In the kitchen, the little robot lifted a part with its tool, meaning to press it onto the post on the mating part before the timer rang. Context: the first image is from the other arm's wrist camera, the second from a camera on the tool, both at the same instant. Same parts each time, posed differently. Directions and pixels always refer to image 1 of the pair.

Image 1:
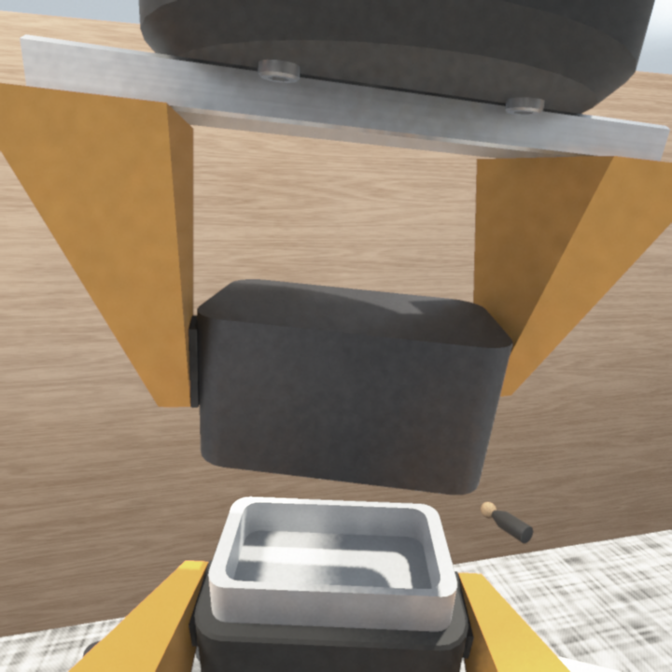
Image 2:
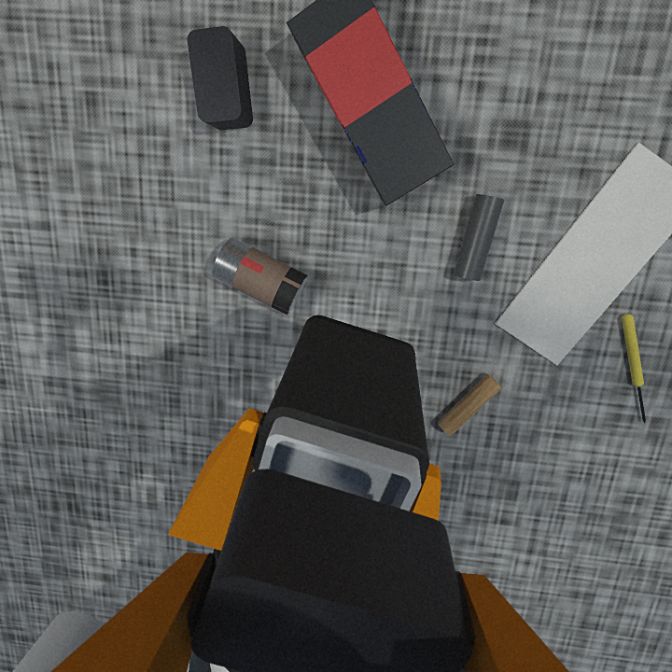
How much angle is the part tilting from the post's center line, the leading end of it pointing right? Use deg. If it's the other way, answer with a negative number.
-3
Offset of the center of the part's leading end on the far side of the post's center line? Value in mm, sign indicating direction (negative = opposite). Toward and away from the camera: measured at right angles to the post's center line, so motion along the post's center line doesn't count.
5.5
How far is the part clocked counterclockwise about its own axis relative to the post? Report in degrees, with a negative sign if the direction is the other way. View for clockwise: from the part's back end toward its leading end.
-3
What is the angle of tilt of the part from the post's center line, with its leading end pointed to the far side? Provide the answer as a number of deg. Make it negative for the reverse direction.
0
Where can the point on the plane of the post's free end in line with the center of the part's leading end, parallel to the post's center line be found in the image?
(338, 522)
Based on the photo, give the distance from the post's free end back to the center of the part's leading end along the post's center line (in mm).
22.4

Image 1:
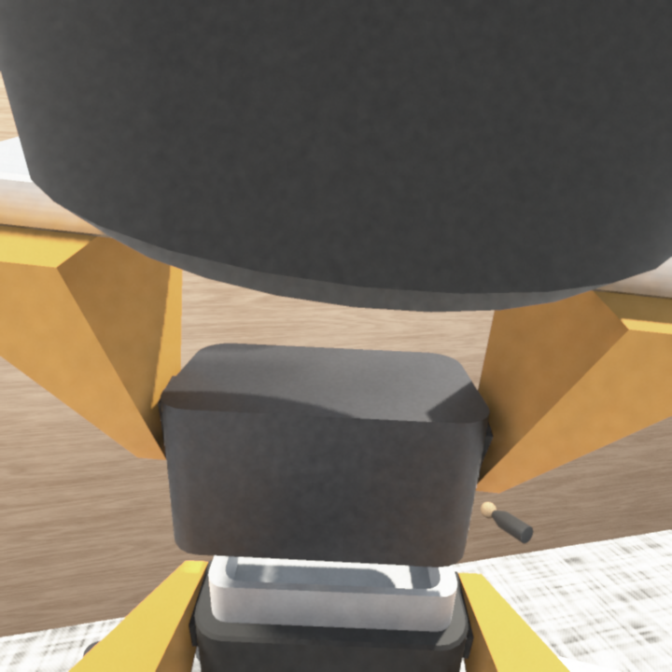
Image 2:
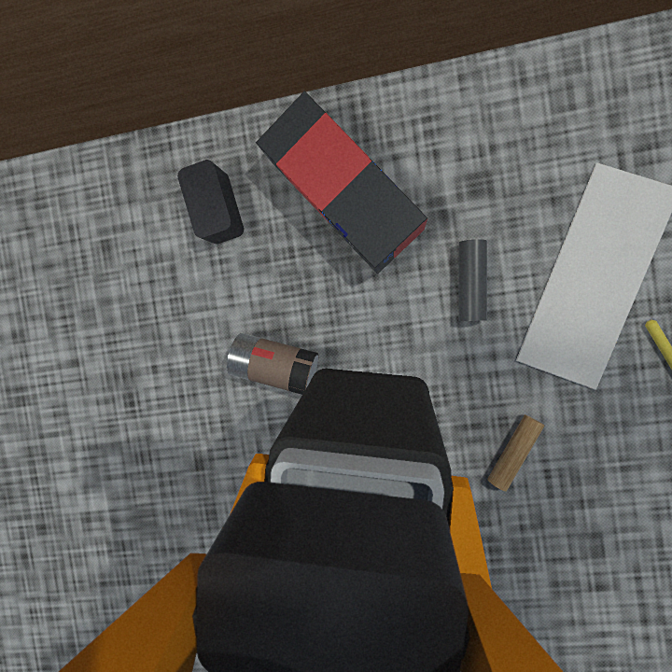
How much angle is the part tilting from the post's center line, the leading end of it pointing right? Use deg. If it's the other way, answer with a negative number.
-1
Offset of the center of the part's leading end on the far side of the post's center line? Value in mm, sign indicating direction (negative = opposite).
-1.9
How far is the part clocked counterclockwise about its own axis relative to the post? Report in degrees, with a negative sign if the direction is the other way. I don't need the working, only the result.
0
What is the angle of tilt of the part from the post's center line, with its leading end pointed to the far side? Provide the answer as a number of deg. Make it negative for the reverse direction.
-1
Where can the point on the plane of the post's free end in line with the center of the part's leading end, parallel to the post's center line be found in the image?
(321, 547)
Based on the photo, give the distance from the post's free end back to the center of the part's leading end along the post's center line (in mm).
11.3

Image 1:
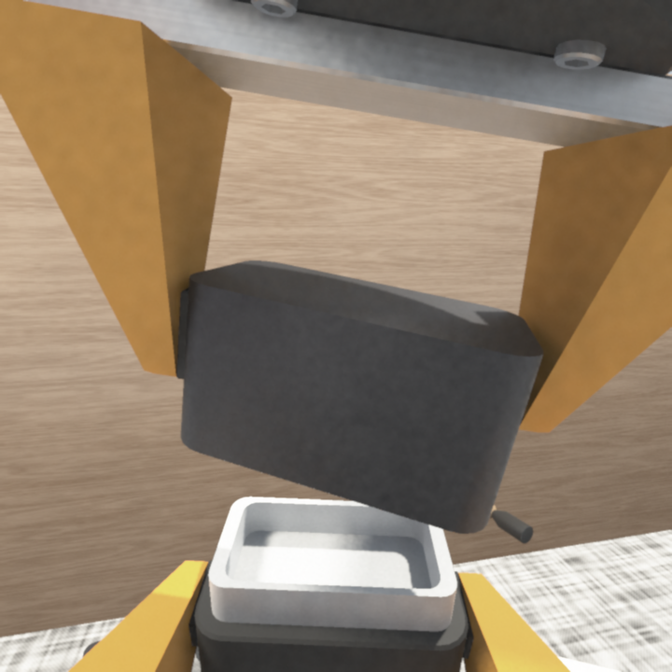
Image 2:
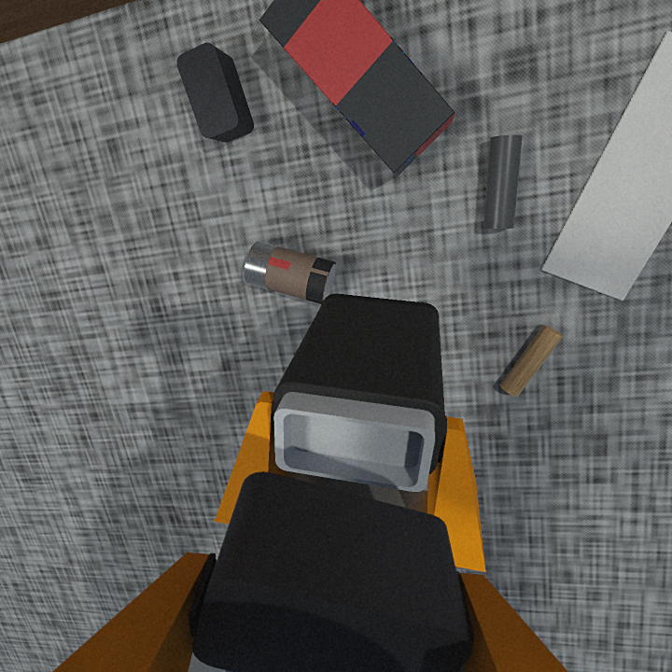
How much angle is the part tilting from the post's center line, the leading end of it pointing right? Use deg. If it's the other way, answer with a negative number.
-7
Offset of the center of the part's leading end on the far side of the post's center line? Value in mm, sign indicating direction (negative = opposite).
-4.0
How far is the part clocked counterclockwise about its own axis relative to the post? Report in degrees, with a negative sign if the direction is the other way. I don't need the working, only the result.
-14
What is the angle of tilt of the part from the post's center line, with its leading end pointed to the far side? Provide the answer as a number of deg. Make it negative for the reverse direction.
-2
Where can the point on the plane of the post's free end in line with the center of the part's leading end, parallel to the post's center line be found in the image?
(335, 555)
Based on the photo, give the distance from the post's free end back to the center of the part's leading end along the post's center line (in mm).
26.9
